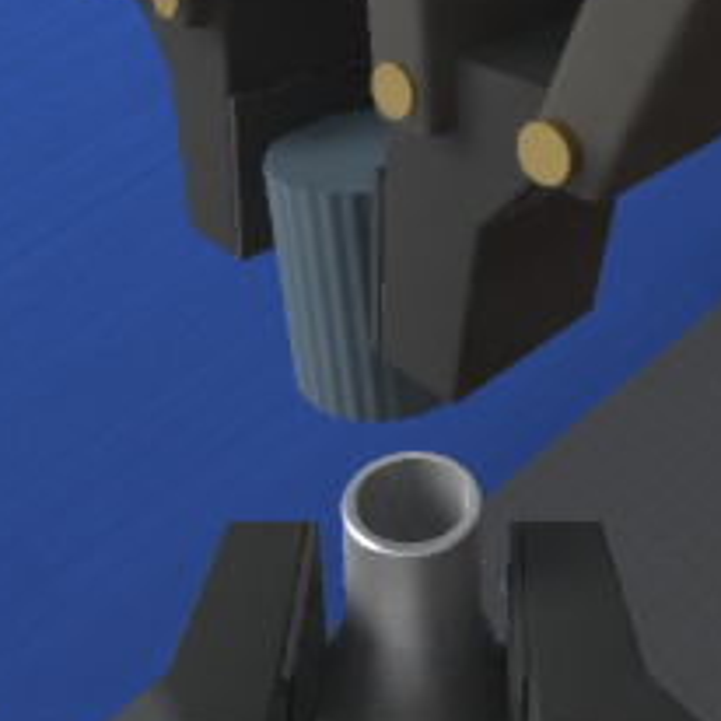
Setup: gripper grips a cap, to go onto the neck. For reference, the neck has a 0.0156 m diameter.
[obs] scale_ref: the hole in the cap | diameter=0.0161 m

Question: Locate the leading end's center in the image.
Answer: [387, 360]
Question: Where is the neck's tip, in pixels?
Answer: [411, 498]
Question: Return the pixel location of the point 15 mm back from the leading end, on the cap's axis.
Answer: [374, 244]
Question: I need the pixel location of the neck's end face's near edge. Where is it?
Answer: [413, 553]
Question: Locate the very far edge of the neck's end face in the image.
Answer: [410, 450]
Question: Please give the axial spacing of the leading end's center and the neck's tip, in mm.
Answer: 14.1
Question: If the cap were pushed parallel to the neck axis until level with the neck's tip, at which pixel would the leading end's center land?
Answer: [390, 462]
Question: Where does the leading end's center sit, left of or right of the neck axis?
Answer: left
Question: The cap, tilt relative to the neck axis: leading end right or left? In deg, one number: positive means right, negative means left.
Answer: +4
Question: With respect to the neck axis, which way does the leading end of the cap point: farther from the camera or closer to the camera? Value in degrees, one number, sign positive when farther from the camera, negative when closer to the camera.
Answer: +1
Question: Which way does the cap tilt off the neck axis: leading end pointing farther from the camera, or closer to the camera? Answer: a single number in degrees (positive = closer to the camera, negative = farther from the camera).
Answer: -1
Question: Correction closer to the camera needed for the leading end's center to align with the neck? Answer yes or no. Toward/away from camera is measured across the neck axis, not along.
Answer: yes
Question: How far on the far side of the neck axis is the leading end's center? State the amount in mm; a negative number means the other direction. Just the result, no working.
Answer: +5.8
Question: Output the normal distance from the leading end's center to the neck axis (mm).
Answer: 6.3
